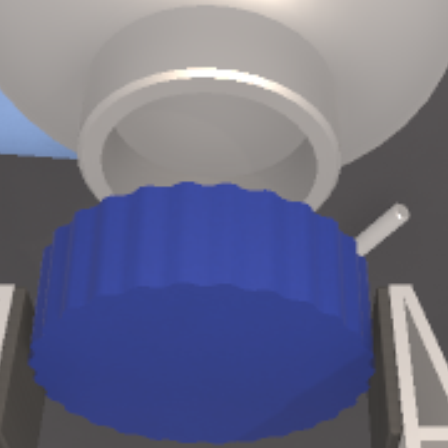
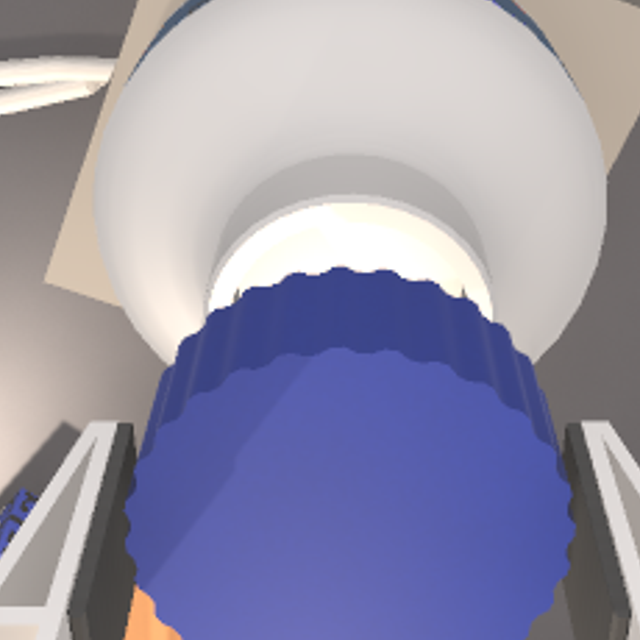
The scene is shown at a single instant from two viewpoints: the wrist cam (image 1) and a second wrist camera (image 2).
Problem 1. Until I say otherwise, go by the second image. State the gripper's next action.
It's lined up and straight, so push it straight on.
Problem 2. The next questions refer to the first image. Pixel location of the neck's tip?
[209, 170]
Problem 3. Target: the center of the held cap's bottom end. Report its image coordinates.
[206, 286]
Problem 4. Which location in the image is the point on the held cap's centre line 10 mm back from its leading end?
[204, 349]
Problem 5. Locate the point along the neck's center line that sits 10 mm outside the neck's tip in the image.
[207, 225]
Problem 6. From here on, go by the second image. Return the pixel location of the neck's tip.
[350, 330]
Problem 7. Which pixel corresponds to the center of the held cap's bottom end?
[349, 440]
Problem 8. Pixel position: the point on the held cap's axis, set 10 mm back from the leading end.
[349, 507]
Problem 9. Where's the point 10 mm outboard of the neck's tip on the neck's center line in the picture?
[350, 378]
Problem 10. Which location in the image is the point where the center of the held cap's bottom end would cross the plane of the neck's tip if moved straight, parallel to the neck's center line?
[349, 332]
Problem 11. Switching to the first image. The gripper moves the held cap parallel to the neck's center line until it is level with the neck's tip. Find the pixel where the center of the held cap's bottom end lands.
[210, 169]
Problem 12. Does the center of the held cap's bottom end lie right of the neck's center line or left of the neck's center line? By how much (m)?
right, 0.0001 m
